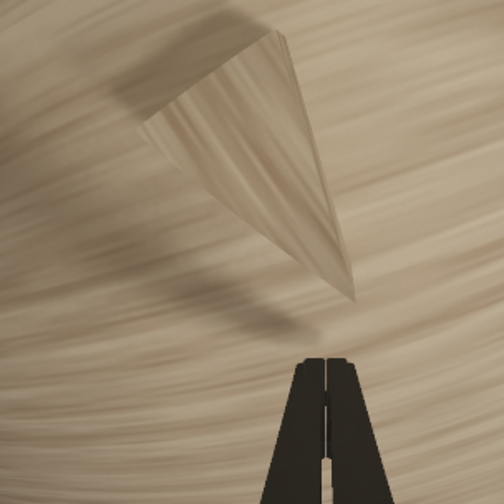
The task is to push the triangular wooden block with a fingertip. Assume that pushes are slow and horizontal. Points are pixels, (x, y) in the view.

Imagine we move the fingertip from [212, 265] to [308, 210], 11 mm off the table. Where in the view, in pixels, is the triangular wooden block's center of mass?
[261, 150]

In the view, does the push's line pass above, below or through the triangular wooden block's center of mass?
Below it

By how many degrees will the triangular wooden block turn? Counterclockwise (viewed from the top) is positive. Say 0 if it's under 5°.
27
